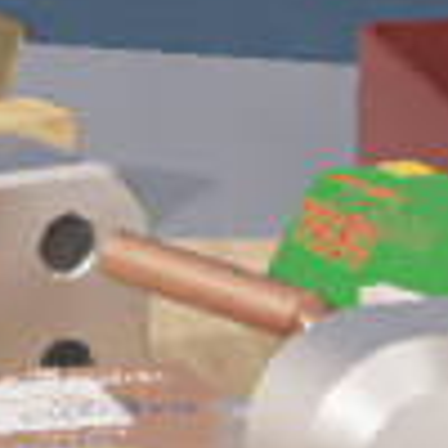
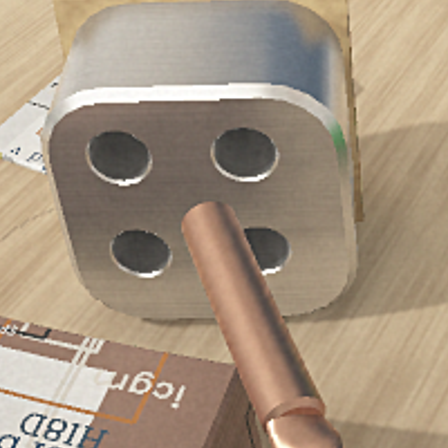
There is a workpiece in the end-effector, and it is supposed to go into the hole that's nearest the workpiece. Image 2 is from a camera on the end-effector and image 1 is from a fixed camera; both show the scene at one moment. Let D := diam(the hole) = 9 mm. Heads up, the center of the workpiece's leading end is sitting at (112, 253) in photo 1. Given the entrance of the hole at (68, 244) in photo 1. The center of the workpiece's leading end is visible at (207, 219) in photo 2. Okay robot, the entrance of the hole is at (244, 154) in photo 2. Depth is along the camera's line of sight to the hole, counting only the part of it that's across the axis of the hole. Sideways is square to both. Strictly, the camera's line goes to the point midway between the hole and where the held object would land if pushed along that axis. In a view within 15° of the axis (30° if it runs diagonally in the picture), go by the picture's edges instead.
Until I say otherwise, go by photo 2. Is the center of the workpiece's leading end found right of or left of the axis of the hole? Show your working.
Leading end at (207, 219), hole at (244, 154)
Gap along the axis ≈ 18.2 mm
Pushed straight in, it lands at (217, 136)
Its miss has a component of 29.3 px left
Scale that way ≈ 7.02 px/mm
Offset = 29.3 / 7.02 = 4.2 mm
=> left
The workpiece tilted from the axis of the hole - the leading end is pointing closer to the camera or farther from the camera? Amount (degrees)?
1° closer
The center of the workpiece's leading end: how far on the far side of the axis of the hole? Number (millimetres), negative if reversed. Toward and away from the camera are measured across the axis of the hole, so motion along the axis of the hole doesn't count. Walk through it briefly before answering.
Photo 2: leading end at (207, 219), hole at (244, 154)
Photo 1: leading end at (112, 253), hole at (68, 244)
Let g be the gap along the axis, d the offset away from photo 2's camera, and s the offset to the right in photo 2
s ≈ -4.2 mm
In photo 2 it looks 8.9 mm out along the axis: 0.61 g + 0.79 d + 0.02 s = 8.9
In photo 1 it looks -1.5 mm across the axis (down is positive): 0.96 d - 0.27 s = -1.5
Solving: g = 18.3 mm, d = -2.7 mm
=> -2.7
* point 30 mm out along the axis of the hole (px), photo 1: (179, 294)
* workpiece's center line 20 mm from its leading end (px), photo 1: (226, 291)
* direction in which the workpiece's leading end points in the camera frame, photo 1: [-0.70, -0.24, 0.67]
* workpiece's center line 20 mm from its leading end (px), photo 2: (254, 331)
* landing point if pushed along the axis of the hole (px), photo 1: (47, 223)
